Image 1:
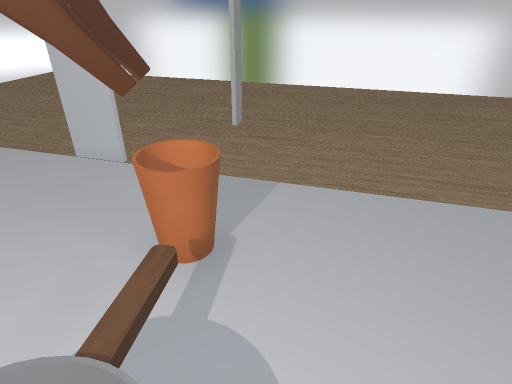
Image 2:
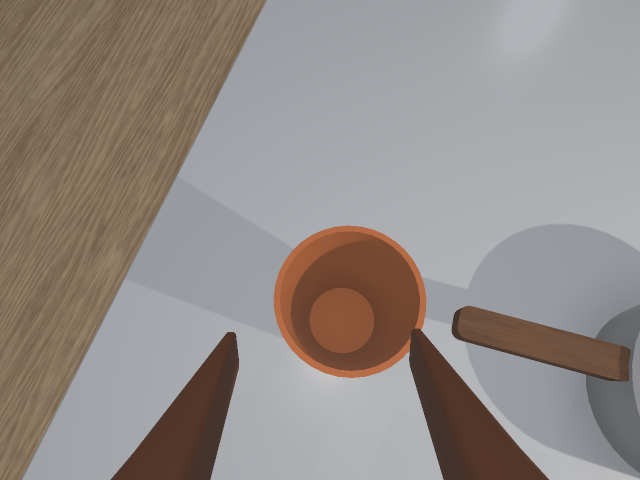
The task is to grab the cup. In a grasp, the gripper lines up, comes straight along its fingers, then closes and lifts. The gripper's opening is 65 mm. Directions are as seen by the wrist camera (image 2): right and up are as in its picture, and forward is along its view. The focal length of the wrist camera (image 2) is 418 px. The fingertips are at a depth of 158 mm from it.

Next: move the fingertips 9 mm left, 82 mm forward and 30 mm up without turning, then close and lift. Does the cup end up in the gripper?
Yes.

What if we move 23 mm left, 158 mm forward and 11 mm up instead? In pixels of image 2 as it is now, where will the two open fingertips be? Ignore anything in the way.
[248, 279] and [334, 277]

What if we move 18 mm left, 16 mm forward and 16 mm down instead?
[200, 376] and [357, 373]
